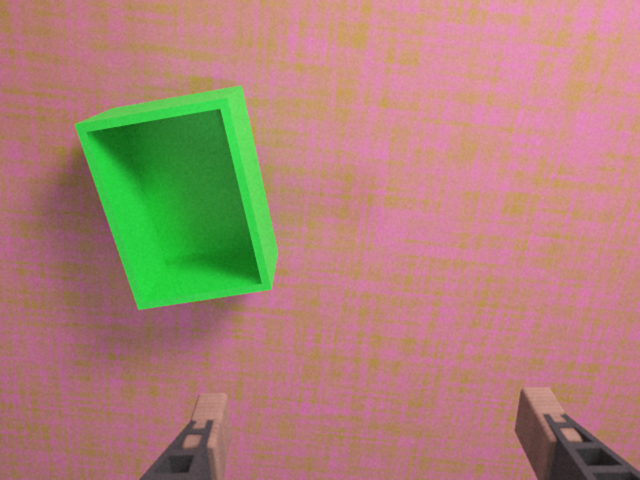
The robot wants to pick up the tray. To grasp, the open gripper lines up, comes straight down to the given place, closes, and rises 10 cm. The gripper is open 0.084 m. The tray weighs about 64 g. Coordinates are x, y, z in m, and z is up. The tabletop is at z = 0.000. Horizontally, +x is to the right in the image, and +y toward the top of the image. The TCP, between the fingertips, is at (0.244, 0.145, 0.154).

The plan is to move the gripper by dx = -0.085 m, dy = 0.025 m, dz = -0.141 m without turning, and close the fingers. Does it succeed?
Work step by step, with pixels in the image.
Open fingertips: (105, 190) and (266, 187)
Their height above the table: 0.013 m
Way in: clear.
The fingers overlap it by 0.032 m from their tips.
Width at the pads: 0.070 m
Once gripped, the pads press on it about 10° from head-on.
Weight: about 64 g
Center of mass: (192, 194), 0.002 m horizontally from the middle of where it's gripped
The pads can hold that.
Answer: Yes.
